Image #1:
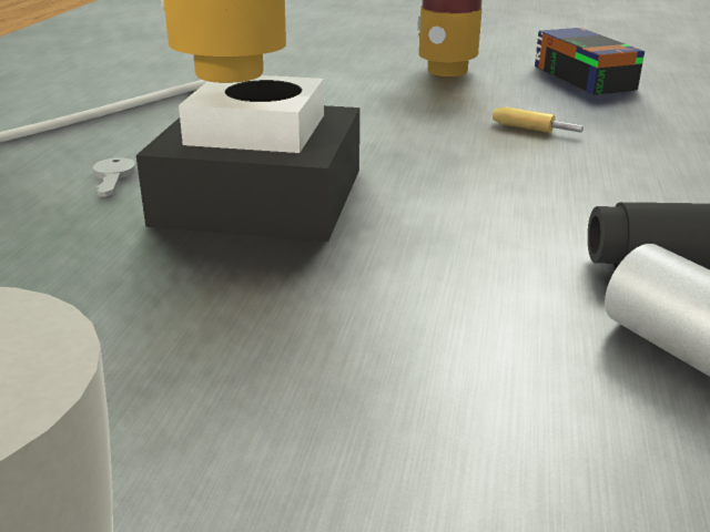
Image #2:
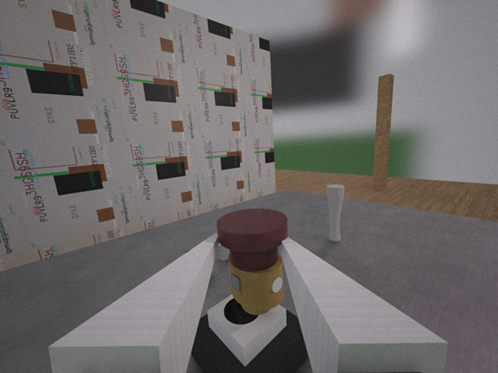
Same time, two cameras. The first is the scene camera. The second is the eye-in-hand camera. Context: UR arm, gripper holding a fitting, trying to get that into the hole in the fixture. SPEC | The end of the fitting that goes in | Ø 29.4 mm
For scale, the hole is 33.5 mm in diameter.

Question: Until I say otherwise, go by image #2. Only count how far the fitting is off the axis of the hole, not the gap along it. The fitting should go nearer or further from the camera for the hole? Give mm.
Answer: Further, 4.3 mm.
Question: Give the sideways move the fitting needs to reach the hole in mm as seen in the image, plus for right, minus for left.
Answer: -14.2 mm
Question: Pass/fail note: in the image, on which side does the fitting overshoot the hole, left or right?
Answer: Right
